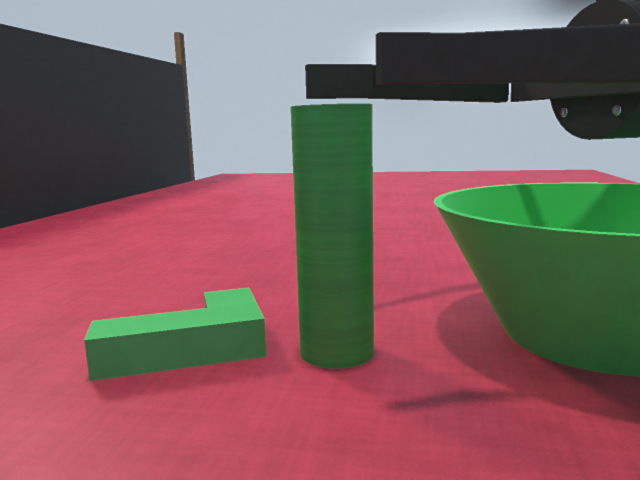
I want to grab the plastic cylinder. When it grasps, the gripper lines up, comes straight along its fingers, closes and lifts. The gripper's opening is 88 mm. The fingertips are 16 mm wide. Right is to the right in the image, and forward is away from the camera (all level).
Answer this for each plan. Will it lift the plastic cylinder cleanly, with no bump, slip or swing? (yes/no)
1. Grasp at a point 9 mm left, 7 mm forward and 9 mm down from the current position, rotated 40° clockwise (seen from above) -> yes
